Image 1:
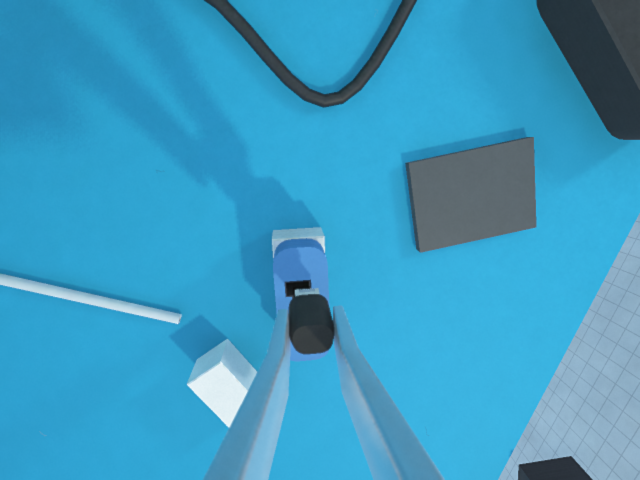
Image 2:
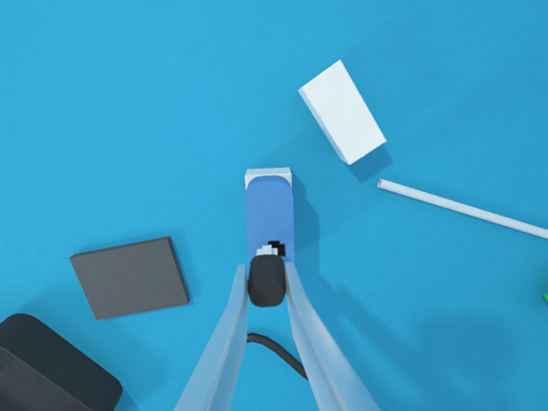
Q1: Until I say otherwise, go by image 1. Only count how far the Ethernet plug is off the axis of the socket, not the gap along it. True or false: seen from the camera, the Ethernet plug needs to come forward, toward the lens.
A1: True
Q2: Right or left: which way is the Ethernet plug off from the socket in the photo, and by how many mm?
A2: Right, 4 mm
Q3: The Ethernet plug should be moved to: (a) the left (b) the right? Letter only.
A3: a
